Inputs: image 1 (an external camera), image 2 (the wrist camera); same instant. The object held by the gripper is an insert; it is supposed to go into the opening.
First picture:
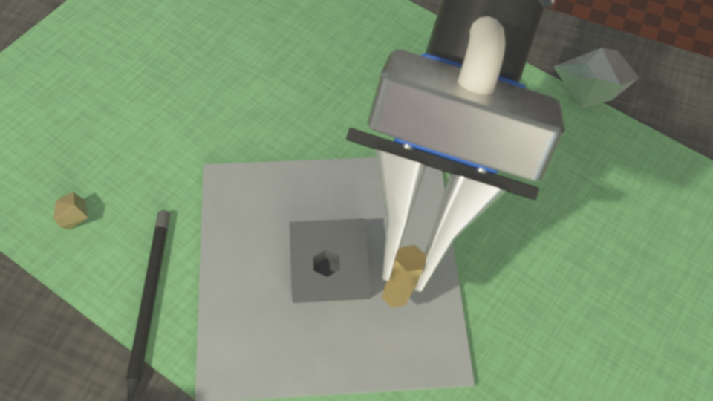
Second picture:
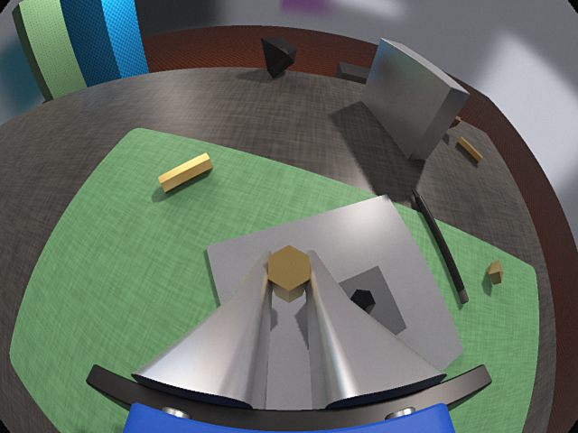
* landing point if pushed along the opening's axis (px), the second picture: [288, 289]

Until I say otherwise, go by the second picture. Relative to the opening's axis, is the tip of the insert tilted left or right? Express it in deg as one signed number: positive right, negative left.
5

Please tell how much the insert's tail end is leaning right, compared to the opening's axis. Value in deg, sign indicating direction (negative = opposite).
-5

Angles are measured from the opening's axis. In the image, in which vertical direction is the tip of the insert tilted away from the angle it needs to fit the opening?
Up
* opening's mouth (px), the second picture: [362, 302]
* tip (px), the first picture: [395, 295]

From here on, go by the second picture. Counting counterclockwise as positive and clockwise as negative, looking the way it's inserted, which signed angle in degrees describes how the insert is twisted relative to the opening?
-20°

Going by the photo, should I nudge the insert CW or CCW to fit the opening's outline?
Nudge it 20° CCW.
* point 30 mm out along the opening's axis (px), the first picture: [326, 235]
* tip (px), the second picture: [289, 288]
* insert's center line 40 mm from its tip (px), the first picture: [411, 258]

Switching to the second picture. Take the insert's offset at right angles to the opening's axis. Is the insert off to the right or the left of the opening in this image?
The left

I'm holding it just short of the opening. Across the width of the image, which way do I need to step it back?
To the right.

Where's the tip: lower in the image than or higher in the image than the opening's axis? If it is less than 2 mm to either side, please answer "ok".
higher

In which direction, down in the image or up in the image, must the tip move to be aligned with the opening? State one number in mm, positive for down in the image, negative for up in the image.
8
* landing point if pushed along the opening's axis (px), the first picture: [395, 297]
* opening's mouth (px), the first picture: [326, 263]
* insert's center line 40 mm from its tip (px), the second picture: [289, 267]
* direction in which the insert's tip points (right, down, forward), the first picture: [-0.13, 0.52, 0.85]
